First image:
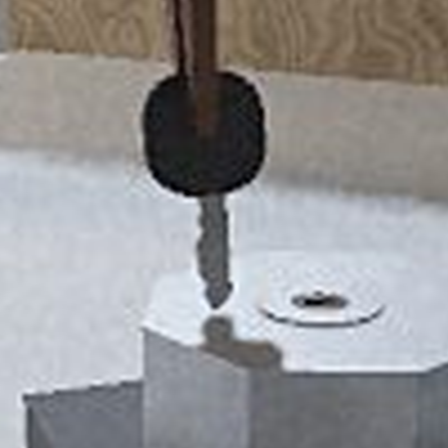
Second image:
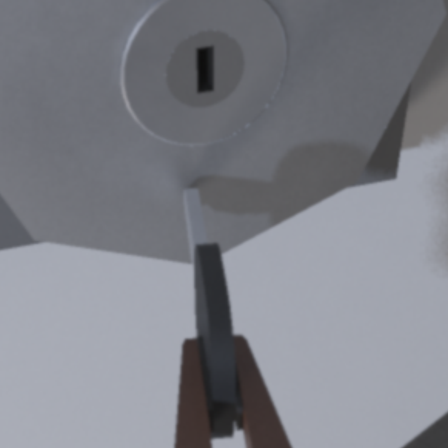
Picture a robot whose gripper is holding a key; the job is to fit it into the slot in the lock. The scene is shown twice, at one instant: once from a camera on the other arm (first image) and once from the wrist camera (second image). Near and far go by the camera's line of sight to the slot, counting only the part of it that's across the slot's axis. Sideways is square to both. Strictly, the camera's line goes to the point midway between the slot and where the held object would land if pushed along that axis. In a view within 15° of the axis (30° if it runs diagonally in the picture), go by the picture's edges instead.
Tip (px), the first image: (216, 307)
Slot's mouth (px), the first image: (320, 301)
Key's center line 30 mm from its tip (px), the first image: (207, 170)
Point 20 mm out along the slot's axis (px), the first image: (322, 214)
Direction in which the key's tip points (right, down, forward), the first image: [0.06, 0.99, 0.15]
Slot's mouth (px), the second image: (205, 69)
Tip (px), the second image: (190, 196)
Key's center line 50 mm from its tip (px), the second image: (222, 399)
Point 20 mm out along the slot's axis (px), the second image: (241, 132)
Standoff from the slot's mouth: 0 mm
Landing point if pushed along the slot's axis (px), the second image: (189, 194)
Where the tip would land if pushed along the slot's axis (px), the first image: (216, 309)
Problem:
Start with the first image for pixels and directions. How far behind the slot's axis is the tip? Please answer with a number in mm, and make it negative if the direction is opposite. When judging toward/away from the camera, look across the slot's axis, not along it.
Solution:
-6
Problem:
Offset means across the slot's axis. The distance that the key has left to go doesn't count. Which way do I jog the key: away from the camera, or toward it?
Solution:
away
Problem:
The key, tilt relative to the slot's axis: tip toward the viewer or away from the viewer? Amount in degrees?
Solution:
Toward, 9°
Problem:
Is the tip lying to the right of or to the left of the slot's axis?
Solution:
Left
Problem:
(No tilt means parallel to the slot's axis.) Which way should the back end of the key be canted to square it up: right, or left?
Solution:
It should be canted right.
